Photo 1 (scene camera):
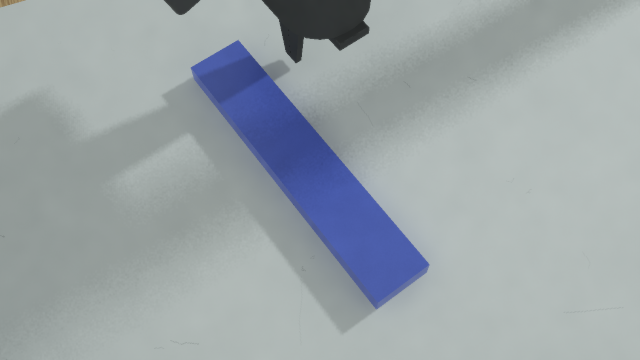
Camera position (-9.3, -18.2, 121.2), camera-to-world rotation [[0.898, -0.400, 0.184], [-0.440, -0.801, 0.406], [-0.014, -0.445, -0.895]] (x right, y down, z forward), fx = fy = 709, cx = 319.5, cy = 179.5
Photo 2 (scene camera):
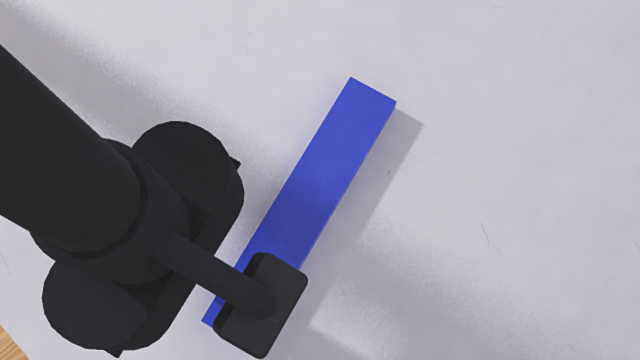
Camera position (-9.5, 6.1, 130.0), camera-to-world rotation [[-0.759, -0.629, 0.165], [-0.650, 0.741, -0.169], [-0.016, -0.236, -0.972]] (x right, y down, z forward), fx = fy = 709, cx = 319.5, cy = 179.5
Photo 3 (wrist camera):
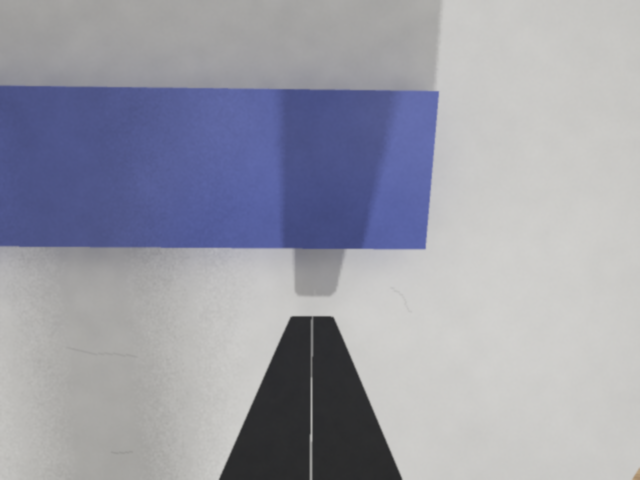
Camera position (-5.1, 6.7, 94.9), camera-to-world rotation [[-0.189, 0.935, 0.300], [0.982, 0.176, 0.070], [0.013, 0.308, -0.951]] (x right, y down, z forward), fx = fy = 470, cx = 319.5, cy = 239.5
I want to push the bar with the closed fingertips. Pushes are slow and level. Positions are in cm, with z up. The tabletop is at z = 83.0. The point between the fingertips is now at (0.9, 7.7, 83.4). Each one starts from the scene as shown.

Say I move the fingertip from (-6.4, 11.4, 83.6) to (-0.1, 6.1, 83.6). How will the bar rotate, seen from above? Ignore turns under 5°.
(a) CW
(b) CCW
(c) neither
a

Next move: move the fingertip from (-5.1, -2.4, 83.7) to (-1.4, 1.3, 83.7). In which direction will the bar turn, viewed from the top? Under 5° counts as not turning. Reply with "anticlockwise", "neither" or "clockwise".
neither

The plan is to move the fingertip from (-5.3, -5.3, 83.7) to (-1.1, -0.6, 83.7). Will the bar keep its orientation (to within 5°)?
No

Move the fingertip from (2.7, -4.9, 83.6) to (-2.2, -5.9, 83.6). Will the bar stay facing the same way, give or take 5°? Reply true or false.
false

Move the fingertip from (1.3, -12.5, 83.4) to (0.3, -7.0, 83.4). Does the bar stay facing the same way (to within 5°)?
Yes

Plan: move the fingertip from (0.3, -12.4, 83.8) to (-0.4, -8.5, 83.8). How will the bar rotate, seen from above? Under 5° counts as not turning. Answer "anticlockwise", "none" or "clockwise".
none

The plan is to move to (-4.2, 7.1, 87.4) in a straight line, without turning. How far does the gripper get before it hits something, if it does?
All the way

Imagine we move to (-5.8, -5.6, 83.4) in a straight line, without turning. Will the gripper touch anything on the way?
Yes.

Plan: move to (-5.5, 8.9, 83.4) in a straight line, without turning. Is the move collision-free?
No
